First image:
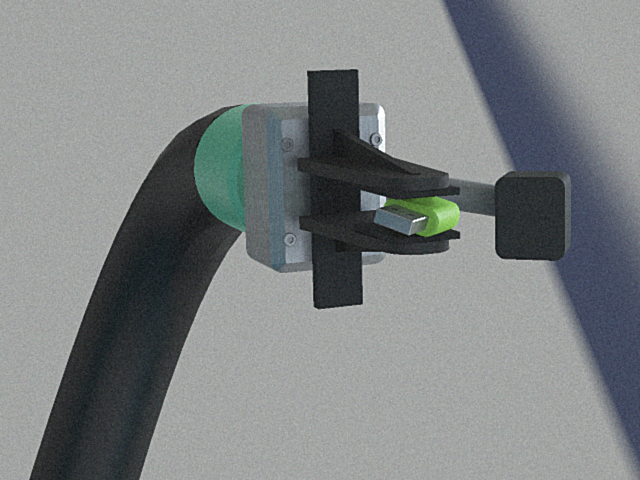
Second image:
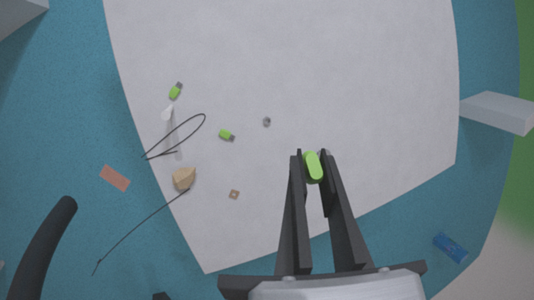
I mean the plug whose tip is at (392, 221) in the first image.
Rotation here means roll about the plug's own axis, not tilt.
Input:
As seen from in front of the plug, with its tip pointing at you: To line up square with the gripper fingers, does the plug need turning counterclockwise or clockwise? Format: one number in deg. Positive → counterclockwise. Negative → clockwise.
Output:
16

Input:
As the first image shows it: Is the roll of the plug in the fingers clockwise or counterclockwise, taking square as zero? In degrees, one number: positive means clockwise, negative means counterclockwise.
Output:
16

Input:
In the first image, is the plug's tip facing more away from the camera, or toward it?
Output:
toward

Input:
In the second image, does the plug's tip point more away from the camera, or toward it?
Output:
away

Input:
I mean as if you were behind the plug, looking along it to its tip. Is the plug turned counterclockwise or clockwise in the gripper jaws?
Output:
counterclockwise
